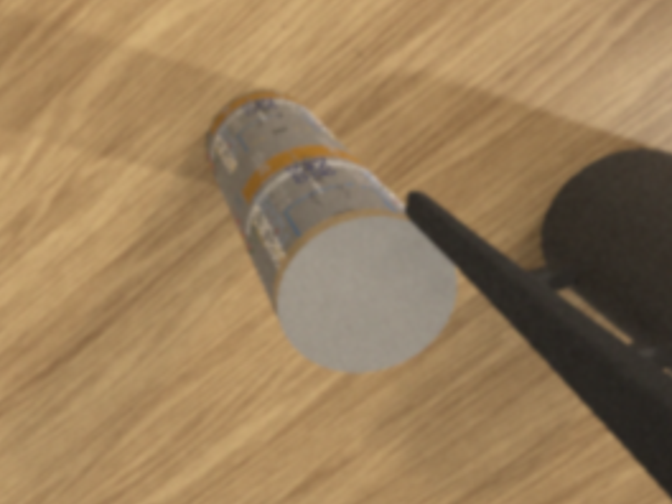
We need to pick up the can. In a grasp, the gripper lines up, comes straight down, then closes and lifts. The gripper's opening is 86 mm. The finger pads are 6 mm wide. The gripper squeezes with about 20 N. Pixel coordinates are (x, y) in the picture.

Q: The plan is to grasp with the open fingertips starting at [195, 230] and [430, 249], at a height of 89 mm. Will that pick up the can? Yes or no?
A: Yes
